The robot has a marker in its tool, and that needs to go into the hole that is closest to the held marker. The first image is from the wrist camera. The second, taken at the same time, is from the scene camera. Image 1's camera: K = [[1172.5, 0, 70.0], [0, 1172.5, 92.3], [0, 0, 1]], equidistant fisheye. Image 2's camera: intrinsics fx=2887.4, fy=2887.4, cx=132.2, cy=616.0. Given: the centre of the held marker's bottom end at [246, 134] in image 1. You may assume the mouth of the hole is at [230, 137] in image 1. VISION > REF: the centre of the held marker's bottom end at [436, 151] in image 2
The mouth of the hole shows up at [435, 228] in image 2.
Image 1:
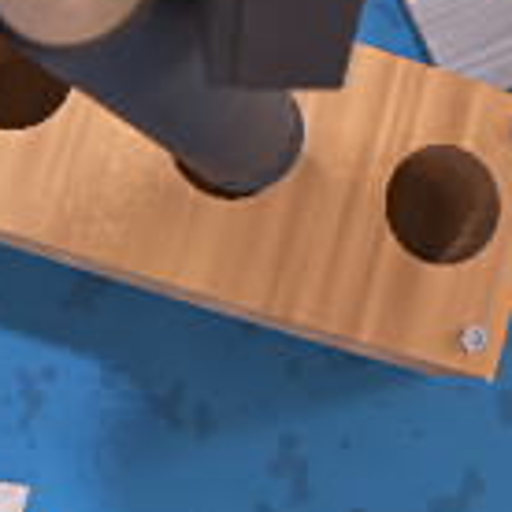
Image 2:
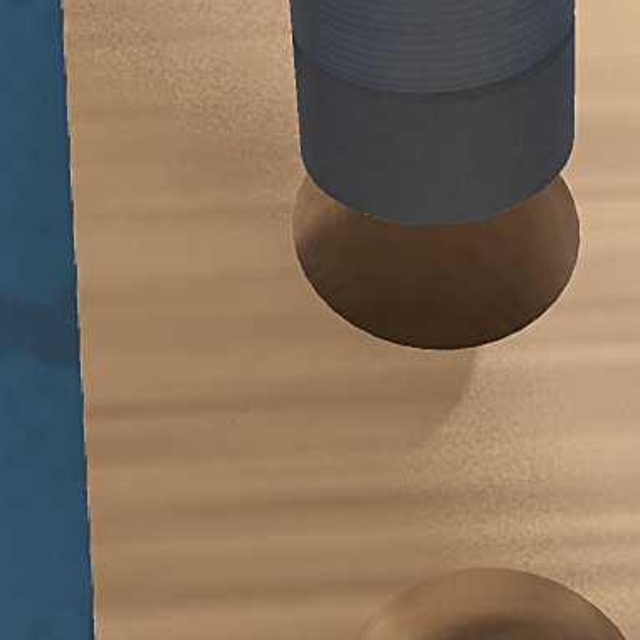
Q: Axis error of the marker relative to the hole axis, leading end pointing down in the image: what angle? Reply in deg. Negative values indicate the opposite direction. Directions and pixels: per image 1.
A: +1

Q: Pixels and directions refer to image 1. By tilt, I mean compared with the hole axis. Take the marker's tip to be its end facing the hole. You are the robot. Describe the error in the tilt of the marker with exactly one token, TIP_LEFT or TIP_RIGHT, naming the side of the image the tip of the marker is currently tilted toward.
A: TIP_RIGHT

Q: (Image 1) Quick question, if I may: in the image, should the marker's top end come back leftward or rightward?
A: It should come back 19° rightward.

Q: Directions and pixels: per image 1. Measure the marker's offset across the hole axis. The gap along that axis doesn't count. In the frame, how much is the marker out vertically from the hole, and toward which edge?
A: 1 mm, toward the bottom edge

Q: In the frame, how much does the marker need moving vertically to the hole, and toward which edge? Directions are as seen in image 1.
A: 1 mm, toward the top edge
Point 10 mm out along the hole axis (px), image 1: [238, 126]
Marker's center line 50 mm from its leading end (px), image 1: [161, 49]
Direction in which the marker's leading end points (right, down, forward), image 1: [0.33, 0.22, 0.92]
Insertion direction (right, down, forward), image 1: [0.01, 0.21, 0.98]
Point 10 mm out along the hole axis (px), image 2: [448, 142]
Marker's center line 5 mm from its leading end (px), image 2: [434, 88]
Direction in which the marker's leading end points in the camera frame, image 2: [0.10, 0.70, 0.71]
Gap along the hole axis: 11 mm
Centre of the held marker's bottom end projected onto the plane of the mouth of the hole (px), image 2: [423, 245]
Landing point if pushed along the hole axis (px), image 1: [237, 146]

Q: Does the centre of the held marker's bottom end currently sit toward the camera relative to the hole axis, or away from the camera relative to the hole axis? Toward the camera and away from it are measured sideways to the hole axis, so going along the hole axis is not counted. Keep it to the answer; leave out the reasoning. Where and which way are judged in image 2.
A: Toward

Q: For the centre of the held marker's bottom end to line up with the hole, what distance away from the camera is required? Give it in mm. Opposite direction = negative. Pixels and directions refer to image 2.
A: +2
